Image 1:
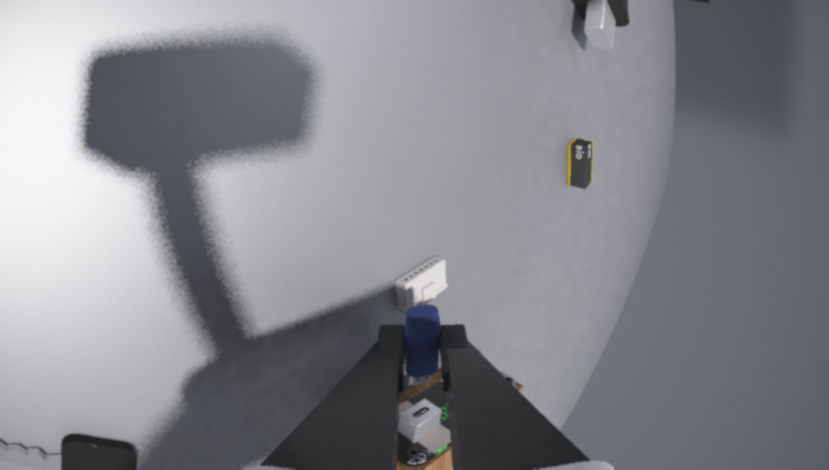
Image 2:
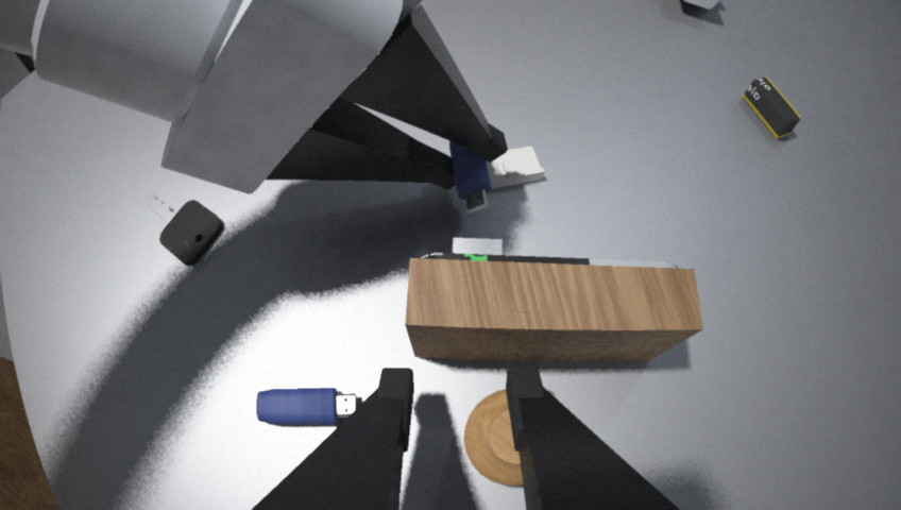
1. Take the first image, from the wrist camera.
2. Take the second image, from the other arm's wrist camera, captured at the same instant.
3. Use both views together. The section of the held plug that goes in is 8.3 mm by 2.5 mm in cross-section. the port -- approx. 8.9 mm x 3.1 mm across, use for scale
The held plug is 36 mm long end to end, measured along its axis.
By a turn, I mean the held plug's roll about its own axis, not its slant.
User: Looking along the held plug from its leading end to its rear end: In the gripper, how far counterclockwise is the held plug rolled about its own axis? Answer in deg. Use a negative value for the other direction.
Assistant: -16
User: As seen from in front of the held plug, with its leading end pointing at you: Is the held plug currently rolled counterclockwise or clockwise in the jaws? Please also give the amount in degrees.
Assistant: clockwise, 16°
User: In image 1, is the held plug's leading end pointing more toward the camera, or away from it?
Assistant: away
